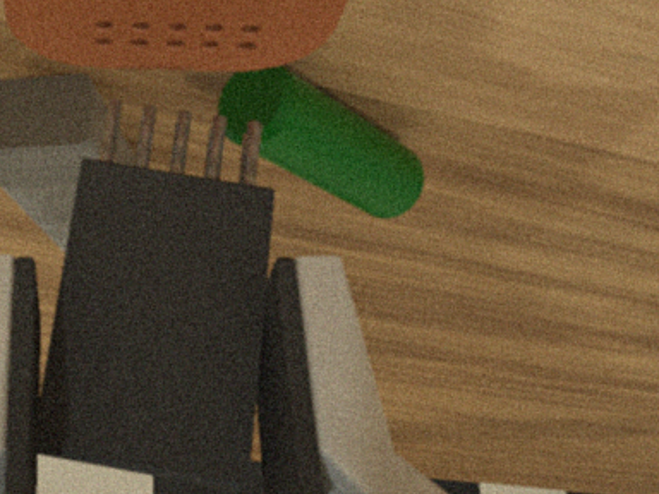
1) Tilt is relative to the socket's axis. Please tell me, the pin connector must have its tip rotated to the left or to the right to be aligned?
To the left.

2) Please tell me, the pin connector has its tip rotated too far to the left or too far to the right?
Too far to the right.

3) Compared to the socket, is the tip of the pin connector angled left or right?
Right.

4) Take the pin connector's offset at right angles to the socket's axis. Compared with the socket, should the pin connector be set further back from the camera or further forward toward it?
Further forward

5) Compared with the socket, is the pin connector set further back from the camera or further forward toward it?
Further back

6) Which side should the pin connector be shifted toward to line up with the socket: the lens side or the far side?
the lens side

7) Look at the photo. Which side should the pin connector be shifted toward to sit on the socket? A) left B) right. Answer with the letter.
A

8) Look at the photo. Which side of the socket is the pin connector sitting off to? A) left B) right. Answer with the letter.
B
